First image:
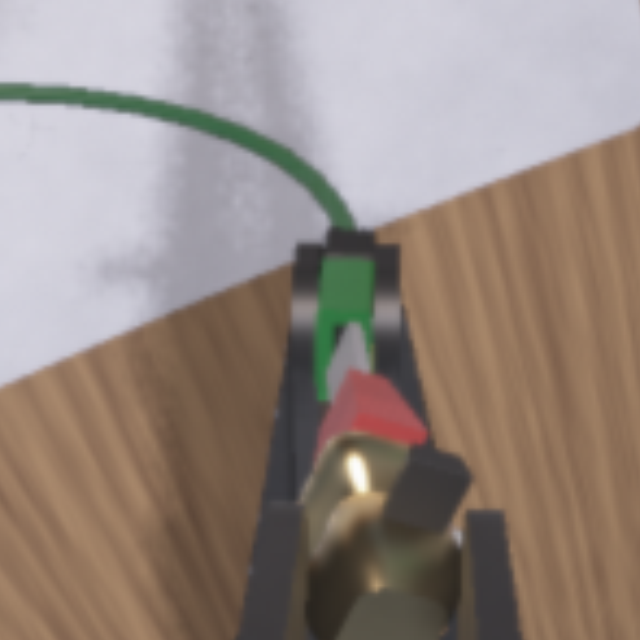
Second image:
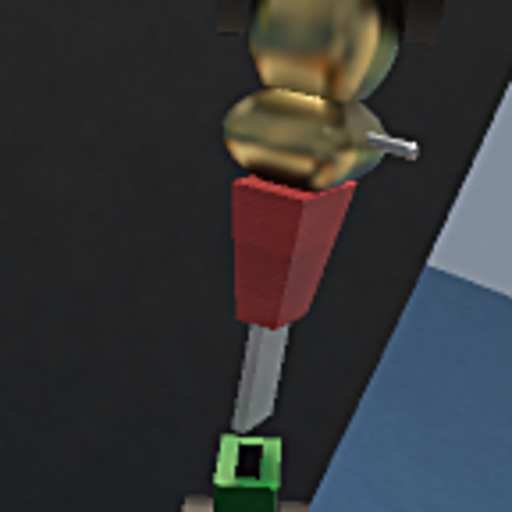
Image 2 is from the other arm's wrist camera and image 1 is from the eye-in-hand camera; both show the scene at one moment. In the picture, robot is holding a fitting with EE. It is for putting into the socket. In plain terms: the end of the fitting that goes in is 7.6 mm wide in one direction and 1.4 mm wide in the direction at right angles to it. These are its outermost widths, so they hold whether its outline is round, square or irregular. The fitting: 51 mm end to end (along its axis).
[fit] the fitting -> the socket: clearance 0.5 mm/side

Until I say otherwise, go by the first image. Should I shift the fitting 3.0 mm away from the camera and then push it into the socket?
No. Tilt the fitting's rear end 7° left, pivoting on its tip. Turn it 21° counterclockwise, as seen from its rear end. Then make that move, and slide it straight in.
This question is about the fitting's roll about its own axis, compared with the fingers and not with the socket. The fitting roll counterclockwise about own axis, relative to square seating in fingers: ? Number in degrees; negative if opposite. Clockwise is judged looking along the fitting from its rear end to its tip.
-21
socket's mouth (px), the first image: (344, 356)
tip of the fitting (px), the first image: (343, 348)
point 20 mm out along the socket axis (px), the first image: (336, 450)
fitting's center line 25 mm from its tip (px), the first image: (363, 470)
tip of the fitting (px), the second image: (252, 421)
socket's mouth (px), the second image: (249, 460)
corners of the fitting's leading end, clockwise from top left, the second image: (231, 430), (260, 410), (271, 413), (243, 434)
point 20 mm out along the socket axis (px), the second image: (258, 279)
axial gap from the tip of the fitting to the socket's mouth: 3.2 mm
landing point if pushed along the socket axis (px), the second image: (250, 449)
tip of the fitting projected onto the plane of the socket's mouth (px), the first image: (344, 334)
